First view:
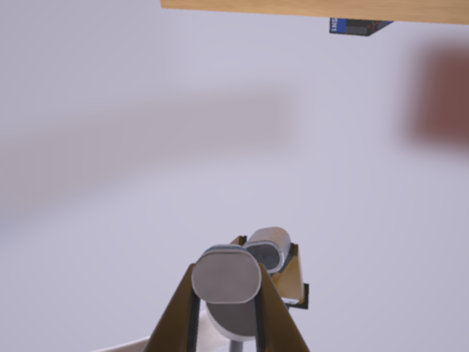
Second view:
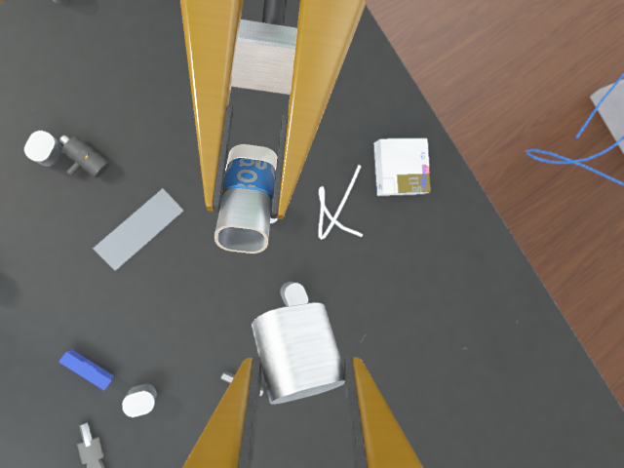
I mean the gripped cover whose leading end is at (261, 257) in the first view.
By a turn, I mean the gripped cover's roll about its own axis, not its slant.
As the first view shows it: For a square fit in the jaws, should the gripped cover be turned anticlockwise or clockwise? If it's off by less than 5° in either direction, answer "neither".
Clockwise
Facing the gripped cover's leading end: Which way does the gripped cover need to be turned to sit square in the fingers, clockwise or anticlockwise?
Clockwise
